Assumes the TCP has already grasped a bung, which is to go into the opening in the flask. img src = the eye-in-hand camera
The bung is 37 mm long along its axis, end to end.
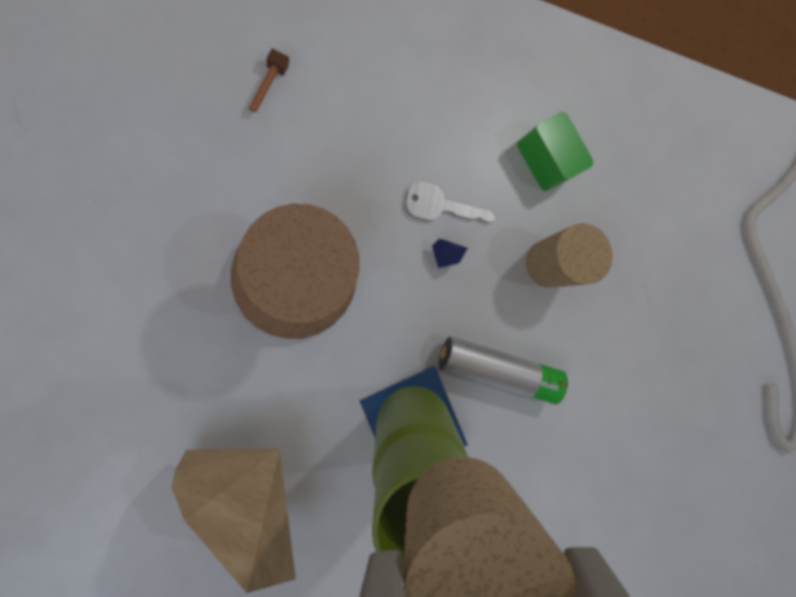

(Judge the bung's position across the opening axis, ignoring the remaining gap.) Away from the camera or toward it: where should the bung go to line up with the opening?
Away from it
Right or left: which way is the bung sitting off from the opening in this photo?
right
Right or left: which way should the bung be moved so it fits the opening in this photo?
left
